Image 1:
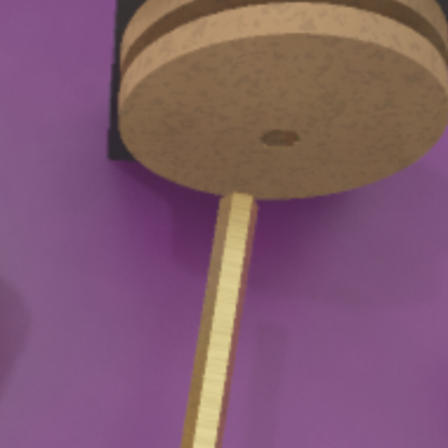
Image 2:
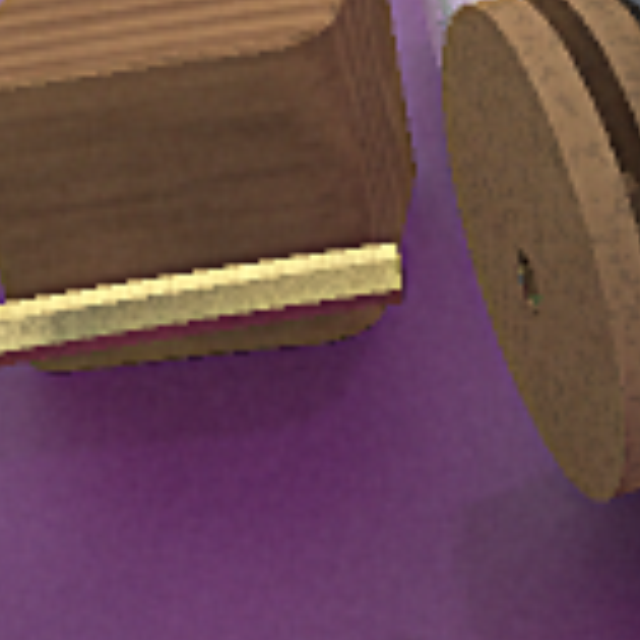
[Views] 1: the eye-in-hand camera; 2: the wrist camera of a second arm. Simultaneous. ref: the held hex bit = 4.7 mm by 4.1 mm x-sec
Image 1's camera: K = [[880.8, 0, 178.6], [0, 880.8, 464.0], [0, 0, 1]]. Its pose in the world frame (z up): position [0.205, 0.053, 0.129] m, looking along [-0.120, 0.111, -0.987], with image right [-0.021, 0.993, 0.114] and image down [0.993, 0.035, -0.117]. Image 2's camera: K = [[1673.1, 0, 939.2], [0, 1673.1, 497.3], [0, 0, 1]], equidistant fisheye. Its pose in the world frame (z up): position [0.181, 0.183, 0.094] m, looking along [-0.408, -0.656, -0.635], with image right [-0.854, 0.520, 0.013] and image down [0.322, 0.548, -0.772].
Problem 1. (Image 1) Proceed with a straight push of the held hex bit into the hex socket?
Not yet. Swing the held hex bit's tail end 7 degrees to the right and 7 degrees further from the camera, pivoting on its tip. Move the held hex bit 4.8 mm to the right and 2.0 mm further from the camera. Then slide it straight in.
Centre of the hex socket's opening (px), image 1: [279, 139]
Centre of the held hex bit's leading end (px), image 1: [239, 200]
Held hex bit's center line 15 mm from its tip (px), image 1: [221, 314]
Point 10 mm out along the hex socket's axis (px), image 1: [279, 217]
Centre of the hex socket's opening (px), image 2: [528, 281]
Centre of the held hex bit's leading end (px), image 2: [401, 272]
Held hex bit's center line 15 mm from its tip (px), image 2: [211, 301]
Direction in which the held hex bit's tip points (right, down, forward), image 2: [0.92, -0.16, 0.37]
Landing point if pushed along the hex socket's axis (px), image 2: [505, 241]
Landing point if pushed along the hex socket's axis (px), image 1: [240, 132]
